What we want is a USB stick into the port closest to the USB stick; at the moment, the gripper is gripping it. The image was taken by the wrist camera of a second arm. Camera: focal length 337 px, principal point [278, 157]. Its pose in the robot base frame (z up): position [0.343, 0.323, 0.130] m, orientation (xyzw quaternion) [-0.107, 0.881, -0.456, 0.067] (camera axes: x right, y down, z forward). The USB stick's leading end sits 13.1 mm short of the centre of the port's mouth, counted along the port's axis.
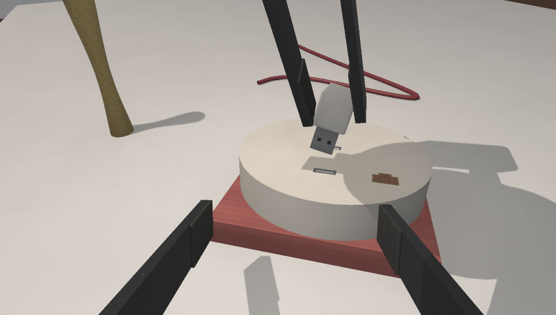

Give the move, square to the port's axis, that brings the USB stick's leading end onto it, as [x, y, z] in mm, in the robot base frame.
[-2.7, -2.0, -0.3]
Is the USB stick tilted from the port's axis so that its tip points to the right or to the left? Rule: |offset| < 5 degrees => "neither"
Left
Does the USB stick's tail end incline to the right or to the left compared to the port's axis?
Right
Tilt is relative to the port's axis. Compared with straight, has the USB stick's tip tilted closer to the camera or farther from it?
Closer to the camera.
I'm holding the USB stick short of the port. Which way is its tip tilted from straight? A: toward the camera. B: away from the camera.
A
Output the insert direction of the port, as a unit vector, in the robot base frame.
[0.00, 0.14, -0.99]
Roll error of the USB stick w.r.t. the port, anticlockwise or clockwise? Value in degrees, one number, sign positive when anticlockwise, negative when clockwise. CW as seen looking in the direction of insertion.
0
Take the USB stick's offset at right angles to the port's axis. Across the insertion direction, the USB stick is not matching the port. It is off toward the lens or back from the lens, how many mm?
Toward the lens, 1.8 mm.
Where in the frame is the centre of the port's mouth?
[324, 171]
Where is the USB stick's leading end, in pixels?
[320, 150]
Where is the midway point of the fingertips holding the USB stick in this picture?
[334, 113]
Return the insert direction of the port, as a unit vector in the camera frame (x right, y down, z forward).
[-0.01, 0.89, 0.46]
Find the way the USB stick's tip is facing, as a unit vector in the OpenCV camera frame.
[-0.28, 0.93, 0.25]
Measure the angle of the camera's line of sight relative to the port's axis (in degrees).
61 degrees
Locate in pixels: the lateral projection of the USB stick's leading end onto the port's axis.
[326, 149]
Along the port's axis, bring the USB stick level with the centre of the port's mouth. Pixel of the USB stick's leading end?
[319, 172]
